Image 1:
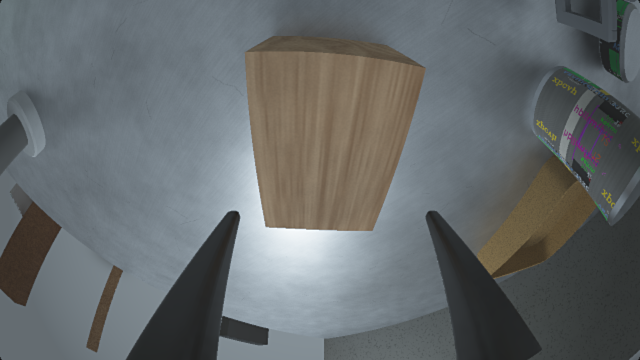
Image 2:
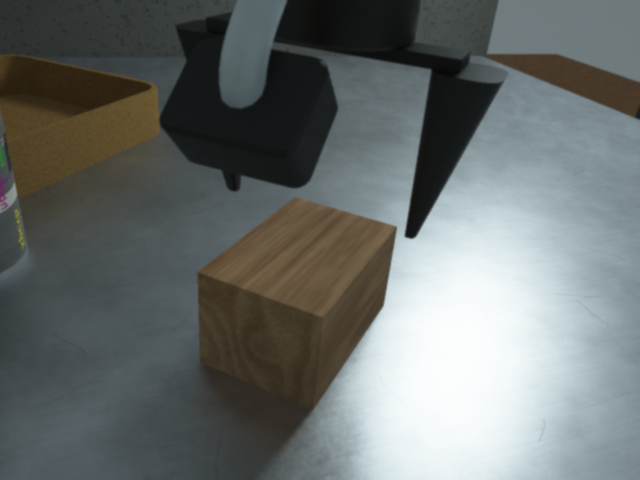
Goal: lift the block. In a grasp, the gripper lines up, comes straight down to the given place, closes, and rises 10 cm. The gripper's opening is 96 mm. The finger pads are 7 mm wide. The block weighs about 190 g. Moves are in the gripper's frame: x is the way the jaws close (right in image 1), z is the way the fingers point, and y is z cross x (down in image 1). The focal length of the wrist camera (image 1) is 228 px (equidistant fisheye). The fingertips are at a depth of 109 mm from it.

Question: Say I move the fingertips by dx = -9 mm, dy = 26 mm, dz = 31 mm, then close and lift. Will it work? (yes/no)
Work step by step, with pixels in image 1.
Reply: Open fingertips: (246, 203) and (386, 204)
Their height above the table: 30 mm
Way in: clear.
The fingers overlap it by 24 mm from their tips.
They meet a corner or a slope.
That's too steep for friction to hold.
Answer: no
